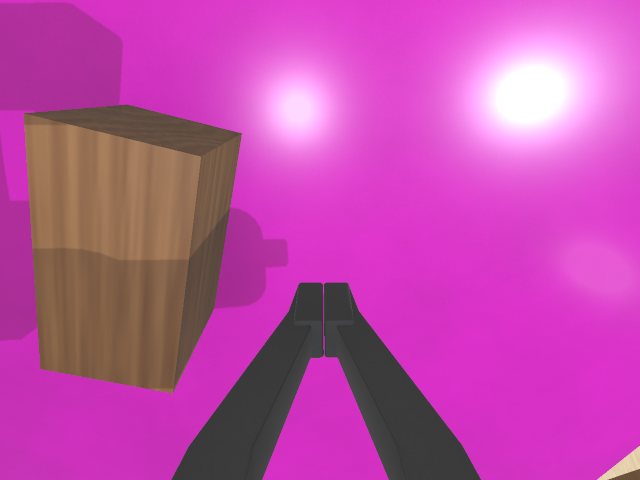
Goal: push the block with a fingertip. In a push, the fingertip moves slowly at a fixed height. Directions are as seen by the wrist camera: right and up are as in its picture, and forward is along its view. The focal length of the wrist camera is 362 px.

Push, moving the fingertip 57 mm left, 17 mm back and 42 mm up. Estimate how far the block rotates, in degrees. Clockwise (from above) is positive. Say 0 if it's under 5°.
-37

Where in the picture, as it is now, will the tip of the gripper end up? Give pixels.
[139, 170]

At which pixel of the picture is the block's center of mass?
[149, 241]

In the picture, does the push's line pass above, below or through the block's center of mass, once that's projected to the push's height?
Above it
